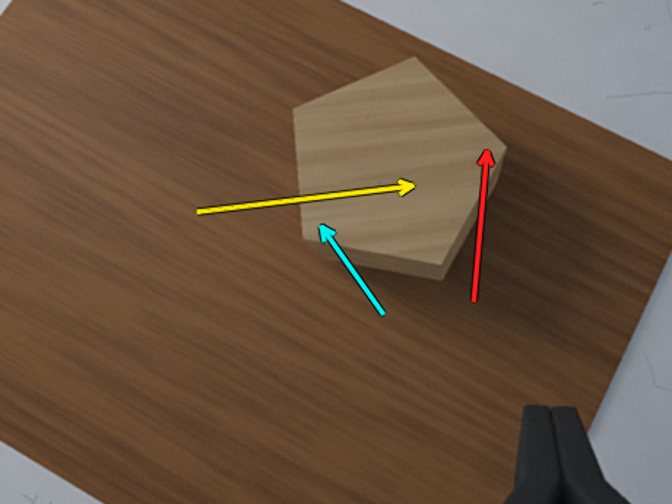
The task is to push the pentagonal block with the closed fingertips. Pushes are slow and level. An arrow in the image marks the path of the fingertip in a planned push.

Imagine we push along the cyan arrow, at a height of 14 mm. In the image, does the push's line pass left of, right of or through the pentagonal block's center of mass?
Left of it

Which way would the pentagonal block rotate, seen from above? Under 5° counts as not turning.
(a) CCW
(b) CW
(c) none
b
